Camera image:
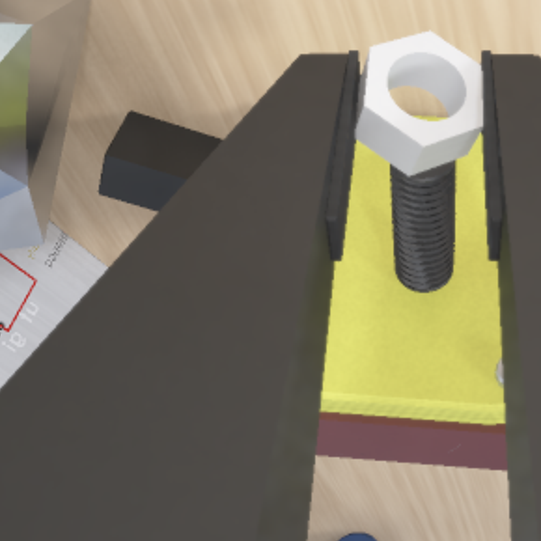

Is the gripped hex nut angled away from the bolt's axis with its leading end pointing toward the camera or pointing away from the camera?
away

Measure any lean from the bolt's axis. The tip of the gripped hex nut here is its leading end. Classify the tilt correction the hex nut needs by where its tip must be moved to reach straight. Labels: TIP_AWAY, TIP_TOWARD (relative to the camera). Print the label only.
TIP_TOWARD

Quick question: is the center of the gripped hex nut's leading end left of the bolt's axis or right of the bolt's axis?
left

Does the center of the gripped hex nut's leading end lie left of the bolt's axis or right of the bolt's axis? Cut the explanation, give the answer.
left

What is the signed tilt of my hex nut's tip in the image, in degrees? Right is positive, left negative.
-14°

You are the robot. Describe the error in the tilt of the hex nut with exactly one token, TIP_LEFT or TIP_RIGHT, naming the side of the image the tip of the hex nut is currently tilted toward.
TIP_LEFT
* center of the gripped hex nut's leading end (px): [412, 118]
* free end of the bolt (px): [422, 155]
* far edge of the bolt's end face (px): [422, 132]
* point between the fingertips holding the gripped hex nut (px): [420, 70]
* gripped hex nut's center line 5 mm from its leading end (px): [420, 99]
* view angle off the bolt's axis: 44°
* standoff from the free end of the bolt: 7.4 mm
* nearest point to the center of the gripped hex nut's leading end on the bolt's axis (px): [422, 118]
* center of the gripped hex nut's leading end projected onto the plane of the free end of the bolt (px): [413, 155]
